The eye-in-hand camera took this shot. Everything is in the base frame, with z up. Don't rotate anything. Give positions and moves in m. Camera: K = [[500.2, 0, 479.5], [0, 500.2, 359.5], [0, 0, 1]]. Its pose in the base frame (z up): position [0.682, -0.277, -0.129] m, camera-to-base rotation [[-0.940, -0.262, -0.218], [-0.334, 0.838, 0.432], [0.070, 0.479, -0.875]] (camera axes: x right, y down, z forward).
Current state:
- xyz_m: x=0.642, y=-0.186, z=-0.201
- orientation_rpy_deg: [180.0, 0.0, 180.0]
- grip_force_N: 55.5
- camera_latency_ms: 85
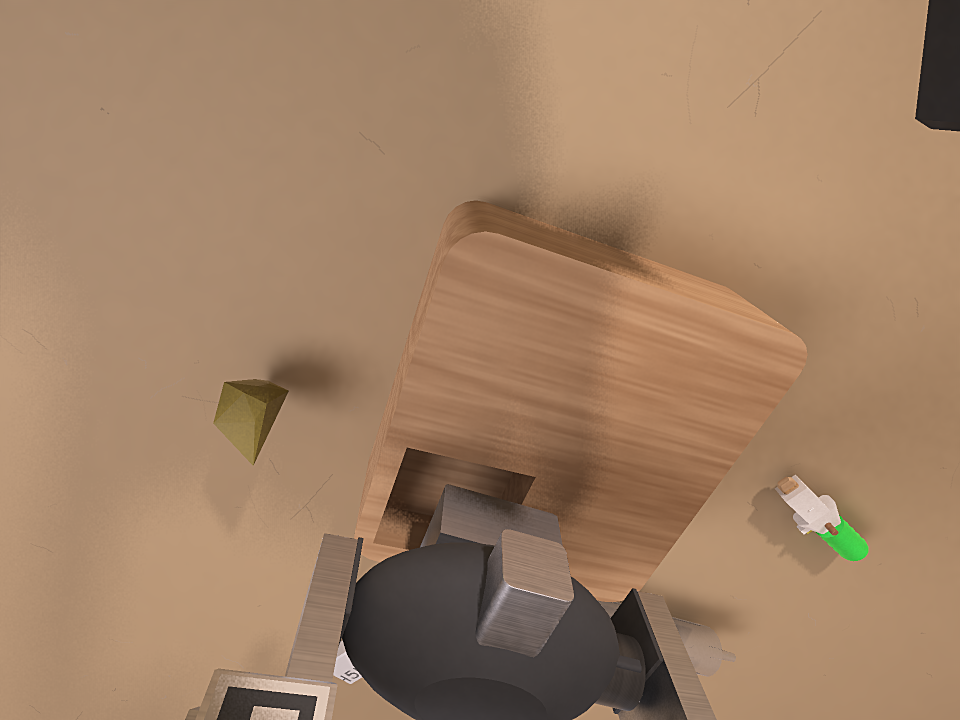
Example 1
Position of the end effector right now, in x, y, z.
x=0.642, y=-0.186, z=-0.201
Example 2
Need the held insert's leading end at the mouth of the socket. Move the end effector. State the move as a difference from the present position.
x=0.009, y=-0.004, z=-0.003
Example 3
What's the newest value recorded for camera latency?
85 ms
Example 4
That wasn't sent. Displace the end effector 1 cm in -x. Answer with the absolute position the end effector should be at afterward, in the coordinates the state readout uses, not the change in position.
x=0.632, y=-0.186, z=-0.201
